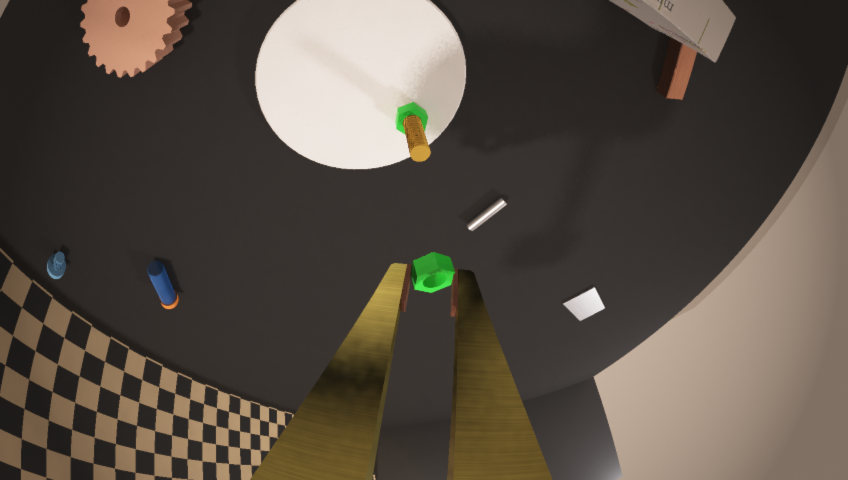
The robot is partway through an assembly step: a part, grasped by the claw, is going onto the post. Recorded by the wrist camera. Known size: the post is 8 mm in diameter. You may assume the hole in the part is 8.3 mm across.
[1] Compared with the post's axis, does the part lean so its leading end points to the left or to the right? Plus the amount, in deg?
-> 4 degrees left
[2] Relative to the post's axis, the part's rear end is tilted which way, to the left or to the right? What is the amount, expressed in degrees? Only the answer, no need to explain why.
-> 4 degrees right
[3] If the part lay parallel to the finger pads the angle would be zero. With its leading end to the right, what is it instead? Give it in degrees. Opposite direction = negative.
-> -18
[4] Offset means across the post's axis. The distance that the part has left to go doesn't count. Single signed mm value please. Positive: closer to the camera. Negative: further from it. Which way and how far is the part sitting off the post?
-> -20.8
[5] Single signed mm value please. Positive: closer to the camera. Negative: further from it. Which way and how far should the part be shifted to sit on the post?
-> 20.8
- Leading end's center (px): (430, 264)
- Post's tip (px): (420, 153)
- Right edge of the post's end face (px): (430, 151)
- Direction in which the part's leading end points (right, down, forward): [-0.22, -0.75, 0.62]
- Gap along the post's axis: 34.8 mm
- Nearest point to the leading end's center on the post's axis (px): (437, 221)
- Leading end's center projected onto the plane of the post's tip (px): (416, 196)
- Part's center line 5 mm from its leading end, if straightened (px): (432, 276)
